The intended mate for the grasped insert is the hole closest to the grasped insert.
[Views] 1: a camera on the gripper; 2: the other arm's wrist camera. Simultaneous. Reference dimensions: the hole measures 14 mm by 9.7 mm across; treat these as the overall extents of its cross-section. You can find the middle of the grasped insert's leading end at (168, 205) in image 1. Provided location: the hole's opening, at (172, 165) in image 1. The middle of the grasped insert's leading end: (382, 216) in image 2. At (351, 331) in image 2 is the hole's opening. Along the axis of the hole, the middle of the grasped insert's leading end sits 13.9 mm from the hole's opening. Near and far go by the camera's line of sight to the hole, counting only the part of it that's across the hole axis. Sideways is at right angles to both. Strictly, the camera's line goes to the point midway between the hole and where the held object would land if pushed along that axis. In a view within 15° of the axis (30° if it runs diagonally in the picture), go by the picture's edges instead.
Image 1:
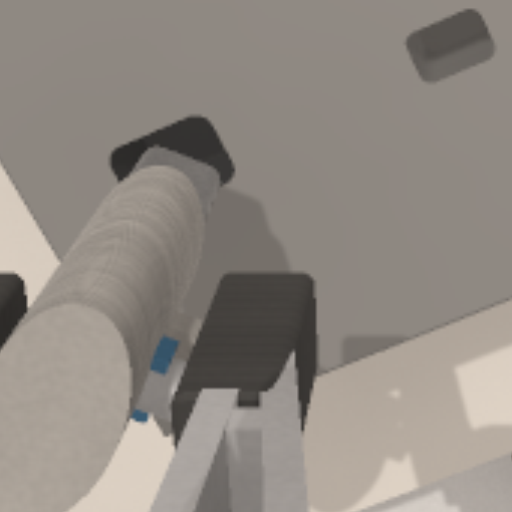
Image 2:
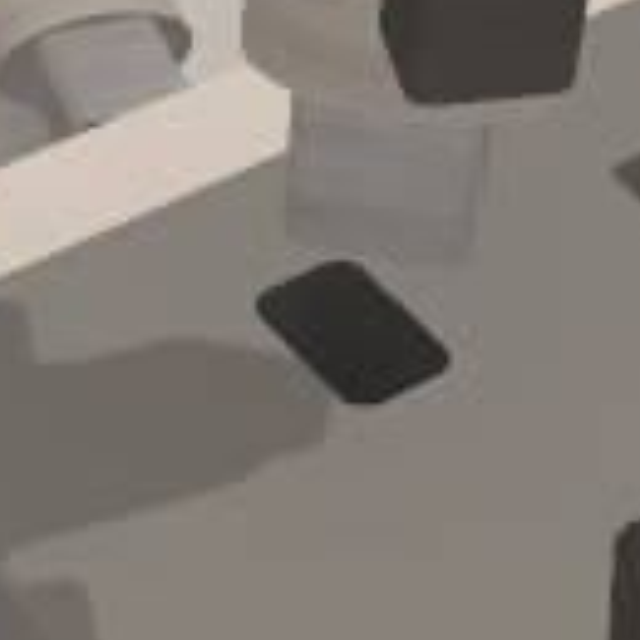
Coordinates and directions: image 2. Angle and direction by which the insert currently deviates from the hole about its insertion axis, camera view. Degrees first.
42.7° counterclockwise
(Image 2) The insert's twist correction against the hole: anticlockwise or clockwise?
The twist correction is clockwise.
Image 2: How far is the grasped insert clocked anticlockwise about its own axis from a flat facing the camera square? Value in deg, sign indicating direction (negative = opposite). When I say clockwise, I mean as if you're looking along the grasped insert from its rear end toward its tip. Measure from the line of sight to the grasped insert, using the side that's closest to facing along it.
-5.3
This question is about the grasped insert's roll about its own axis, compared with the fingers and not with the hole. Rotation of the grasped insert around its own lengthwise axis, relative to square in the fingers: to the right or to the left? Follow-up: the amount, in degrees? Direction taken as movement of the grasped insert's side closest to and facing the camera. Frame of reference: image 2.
23.4° left
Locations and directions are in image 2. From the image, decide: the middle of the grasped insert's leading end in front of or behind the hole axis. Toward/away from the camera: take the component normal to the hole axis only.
In front
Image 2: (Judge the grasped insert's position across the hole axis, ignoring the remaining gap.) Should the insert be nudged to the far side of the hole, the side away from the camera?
Yes
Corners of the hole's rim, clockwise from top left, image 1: (102, 153), (204, 109), (240, 177), (140, 220)
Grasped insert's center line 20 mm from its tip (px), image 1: (123, 284)
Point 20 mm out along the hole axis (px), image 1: (132, 232)
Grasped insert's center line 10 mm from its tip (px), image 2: (394, 108)
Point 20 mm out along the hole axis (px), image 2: (373, 127)
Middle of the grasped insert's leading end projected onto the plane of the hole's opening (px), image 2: (366, 355)
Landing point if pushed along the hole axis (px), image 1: (192, 161)
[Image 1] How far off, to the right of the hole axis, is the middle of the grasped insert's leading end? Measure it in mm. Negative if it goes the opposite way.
1.9
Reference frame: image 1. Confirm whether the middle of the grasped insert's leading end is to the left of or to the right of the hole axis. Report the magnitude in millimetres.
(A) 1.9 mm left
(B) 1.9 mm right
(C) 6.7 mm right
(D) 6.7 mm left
B
